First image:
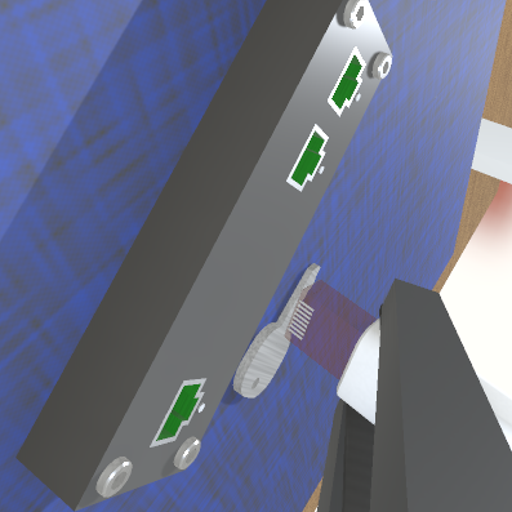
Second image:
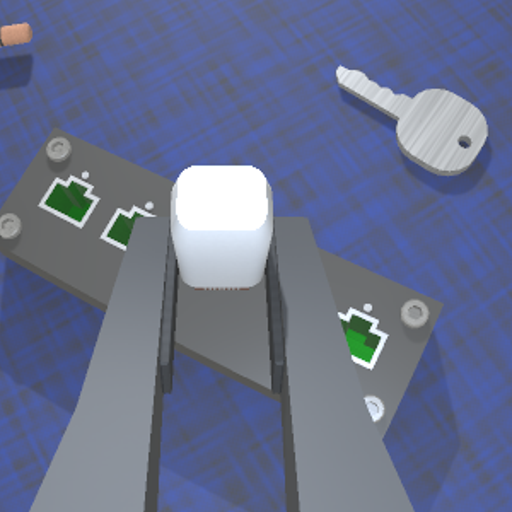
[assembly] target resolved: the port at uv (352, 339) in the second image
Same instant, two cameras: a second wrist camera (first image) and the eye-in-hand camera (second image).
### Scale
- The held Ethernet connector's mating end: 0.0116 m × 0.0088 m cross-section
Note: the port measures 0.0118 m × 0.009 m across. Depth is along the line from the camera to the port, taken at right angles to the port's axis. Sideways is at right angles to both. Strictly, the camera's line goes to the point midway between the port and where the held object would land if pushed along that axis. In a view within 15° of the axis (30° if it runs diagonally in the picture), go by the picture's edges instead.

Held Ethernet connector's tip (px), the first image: (301,307)
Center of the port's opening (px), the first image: (179,411)
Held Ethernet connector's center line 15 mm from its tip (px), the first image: (362,352)
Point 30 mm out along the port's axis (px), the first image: (297,497)
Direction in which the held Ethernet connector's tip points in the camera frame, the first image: [-0.79, -0.46, 0.41]
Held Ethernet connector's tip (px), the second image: (221,275)
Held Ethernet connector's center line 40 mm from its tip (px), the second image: (221,216)
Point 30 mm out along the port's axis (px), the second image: (363,306)
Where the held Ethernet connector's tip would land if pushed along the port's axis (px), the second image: (228,295)
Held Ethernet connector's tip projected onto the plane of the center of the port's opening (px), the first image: (242,273)
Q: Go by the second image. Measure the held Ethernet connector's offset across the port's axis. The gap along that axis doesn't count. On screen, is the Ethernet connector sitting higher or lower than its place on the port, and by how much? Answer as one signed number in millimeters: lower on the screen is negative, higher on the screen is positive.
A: +12 mm
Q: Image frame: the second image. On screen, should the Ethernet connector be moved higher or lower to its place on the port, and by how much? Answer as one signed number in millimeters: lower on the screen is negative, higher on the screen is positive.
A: -12 mm
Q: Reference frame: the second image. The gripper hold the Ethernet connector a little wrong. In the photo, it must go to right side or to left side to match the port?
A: Right side
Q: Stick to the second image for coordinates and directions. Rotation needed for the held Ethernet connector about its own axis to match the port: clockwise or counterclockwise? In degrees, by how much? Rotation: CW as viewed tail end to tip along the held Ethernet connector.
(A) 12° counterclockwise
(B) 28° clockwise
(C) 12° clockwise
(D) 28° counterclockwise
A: B
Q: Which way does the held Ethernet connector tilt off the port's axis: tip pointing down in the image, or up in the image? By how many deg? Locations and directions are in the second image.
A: Up, 3°
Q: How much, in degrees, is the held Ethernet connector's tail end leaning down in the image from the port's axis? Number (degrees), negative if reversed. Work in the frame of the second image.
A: 3
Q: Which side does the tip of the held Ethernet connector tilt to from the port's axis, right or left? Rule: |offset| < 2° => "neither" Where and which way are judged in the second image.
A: Left
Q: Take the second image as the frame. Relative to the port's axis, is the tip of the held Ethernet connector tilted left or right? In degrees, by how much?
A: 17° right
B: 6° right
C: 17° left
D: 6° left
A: D
